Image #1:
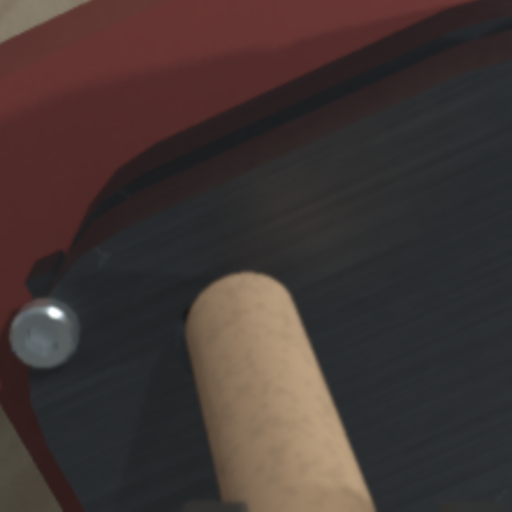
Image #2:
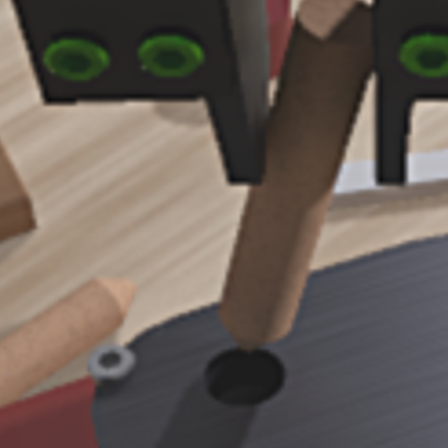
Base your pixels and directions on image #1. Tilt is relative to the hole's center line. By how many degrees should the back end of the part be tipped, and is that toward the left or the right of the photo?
14°, toward the left.

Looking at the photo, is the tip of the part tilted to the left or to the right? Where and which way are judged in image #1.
To the left.

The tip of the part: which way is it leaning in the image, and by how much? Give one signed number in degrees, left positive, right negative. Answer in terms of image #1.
14°

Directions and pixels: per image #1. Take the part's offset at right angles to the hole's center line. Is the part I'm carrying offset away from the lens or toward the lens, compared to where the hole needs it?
It's offset toward the lens.

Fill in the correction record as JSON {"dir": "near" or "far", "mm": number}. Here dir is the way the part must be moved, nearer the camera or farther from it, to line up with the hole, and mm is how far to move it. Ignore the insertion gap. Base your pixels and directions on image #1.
{"dir": "far", "mm": 5}

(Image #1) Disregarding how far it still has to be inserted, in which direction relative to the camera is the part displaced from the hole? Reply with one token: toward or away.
toward

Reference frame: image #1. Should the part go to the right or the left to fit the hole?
It should go to the right.

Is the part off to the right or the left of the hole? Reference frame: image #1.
It's off to the left.

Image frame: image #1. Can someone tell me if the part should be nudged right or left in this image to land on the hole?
It should be nudged right.
